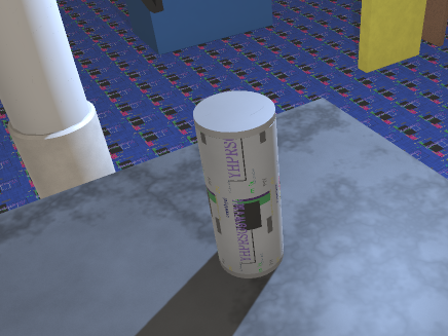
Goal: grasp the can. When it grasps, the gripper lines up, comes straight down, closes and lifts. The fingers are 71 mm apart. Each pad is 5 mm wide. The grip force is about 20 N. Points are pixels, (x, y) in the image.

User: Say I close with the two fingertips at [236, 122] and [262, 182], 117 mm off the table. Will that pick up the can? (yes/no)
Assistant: no
